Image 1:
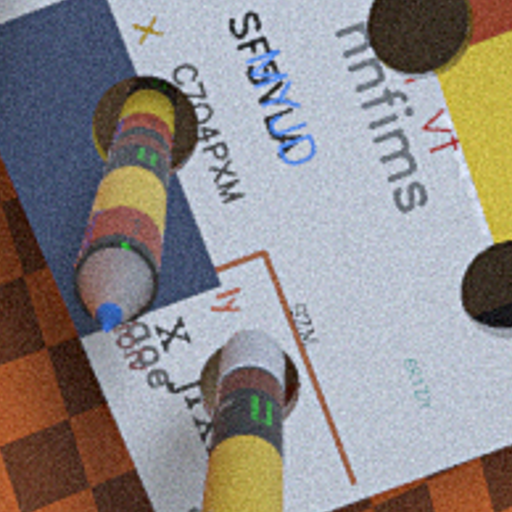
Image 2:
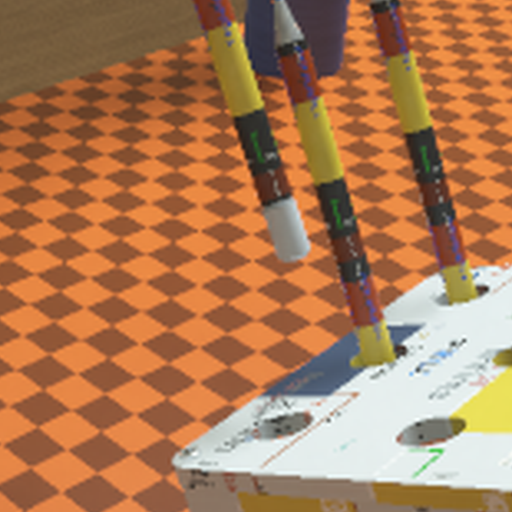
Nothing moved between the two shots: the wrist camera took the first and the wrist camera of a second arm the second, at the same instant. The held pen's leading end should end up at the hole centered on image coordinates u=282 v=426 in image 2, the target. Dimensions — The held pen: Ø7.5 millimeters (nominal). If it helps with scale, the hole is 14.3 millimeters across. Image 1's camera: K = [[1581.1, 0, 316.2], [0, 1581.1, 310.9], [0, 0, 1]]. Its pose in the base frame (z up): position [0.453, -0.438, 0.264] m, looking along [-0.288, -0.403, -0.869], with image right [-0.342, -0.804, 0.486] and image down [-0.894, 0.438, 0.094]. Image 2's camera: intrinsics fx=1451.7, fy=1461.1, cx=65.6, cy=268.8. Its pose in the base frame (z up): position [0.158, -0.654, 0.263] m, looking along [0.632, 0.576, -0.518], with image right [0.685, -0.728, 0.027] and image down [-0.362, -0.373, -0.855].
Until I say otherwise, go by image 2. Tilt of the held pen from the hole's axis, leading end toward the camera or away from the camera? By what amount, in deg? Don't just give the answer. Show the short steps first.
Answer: If it were straight, the held pen would be seen about 76° from end-on
It's seen about 78° from end-on
Its rear end leans 78 - 76 = 2° away from the camera, so its leading end points toward the camera
=> 2° toward
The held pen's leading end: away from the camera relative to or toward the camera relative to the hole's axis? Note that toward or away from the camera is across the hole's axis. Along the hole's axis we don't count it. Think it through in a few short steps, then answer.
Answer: Image 2: leading end at [296, 258], hole at [282, 426]
Image 1: leading end at [252, 357], hole at [249, 386]
Let g be the gap along the axis, d the offset away from image 2's camera, and s the offset to the right in image 2
s ≈ 13.4 mm
In image 2 it looks 34.5 mm out along the axis: 0.94 g + 0.34 d - 0.01 s = 34.5
In image 1 it looks 0.7 mm across the axis (right is positive): -0.85 d + 0.53 s = 0.7
Solving: g = 34.1 mm, d = 7.5 mm
=> Away
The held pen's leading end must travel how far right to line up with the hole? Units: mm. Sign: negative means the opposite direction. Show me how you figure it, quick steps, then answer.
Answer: Leading end at [296, 258], hole at [282, 426]
Gap along the axis ≈ 34.1 mm
Pushed straight in, it lands at [336, 399]
Its miss has a component of 60.2 px right
Scale that way ≈ 4.49 px/mm
Offset = 60.2 / 4.49 = 13.4 mm
=> -13.4
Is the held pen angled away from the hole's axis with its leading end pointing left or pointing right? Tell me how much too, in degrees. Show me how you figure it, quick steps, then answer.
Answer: Leading end at [296, 258]
50 mm back along its center line: [224, 41]
If it were straight, that would be at [232, 39]
The difference has a component of 8.1 px left
At about 4.69 px/mm, that's 8.1 / 4.69 = 1.7 mm
Its rear end leans asin(1.7 / 50) = 2° that way, so its leading end points right
=> 2° right
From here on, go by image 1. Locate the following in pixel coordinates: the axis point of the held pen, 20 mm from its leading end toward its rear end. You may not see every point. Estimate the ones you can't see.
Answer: [248, 418]
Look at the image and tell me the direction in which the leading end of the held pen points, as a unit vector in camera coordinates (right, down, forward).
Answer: [-0.02, -0.29, 0.96]
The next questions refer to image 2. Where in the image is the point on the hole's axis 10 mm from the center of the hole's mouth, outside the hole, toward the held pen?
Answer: [269, 385]
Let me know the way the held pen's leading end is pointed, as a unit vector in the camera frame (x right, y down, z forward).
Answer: [0.33, 0.93, 0.16]
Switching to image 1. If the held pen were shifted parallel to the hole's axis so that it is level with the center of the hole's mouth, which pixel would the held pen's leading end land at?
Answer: [244, 281]
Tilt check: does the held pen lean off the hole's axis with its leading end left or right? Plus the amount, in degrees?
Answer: 3° right
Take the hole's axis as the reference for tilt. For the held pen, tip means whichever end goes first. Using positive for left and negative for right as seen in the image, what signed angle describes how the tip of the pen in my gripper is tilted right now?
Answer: -3°
